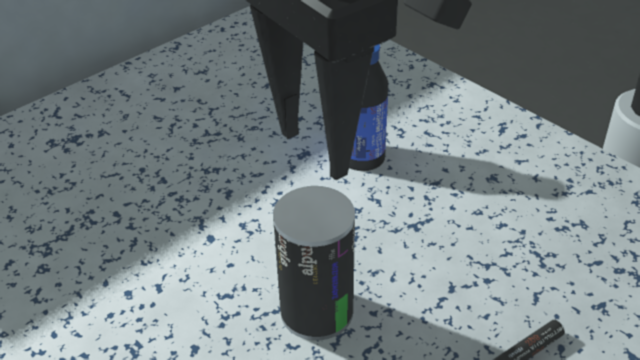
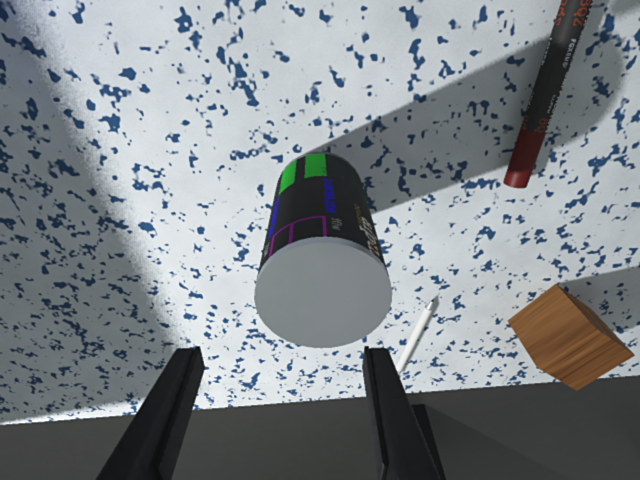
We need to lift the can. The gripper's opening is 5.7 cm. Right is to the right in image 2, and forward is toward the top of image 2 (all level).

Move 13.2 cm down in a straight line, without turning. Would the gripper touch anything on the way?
Yes.
